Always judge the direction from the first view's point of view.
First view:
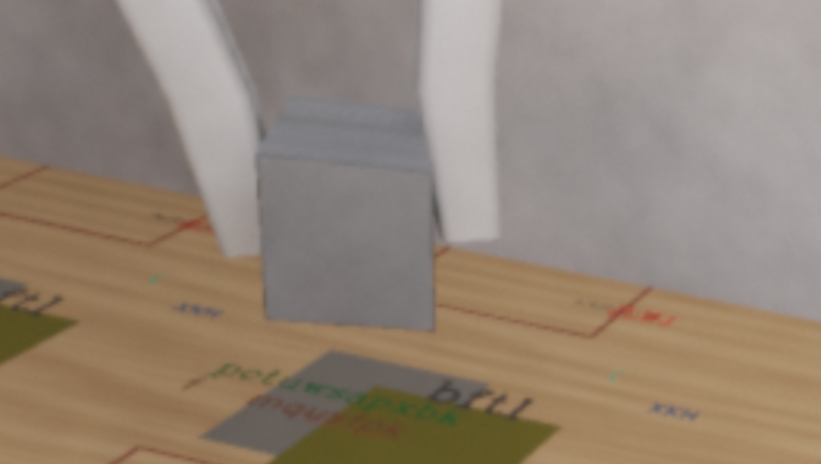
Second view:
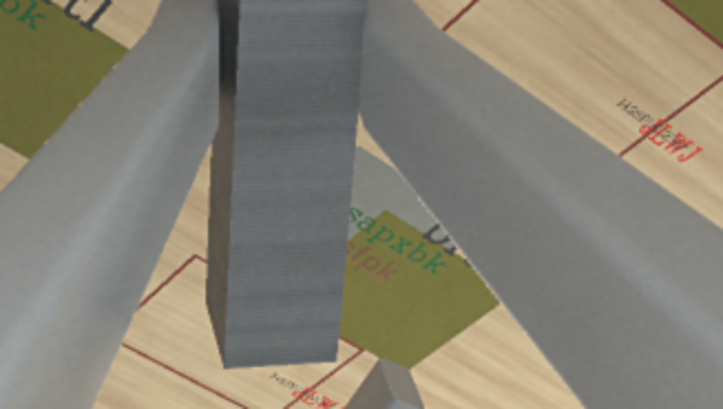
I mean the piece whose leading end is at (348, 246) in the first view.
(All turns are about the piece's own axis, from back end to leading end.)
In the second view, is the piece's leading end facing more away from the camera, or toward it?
away
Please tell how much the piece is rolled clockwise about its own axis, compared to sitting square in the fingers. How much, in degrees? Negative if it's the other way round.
9
